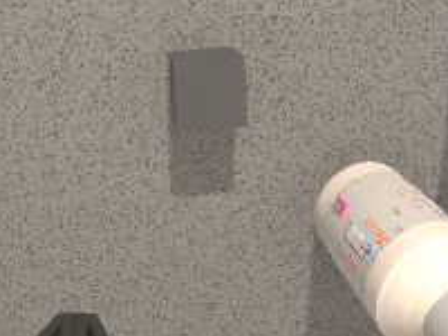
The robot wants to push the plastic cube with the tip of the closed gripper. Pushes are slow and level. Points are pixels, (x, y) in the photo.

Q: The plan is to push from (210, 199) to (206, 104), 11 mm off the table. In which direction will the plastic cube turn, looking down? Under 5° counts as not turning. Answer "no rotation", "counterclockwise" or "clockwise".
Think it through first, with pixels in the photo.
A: In the photo, it goes mostly up.
The center of mass is at (206, 87).
The push's line passes through the center of mass.
Pushing up, through the center of mass, slides it with almost no turn.
Answer: no rotation
